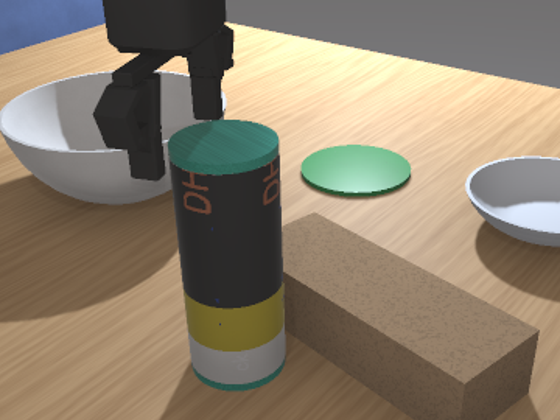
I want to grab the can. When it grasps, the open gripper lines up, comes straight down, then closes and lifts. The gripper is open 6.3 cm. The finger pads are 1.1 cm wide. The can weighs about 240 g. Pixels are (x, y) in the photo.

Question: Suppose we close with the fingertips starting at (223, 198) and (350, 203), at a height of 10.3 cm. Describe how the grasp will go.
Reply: A finger hits the can on the way in.
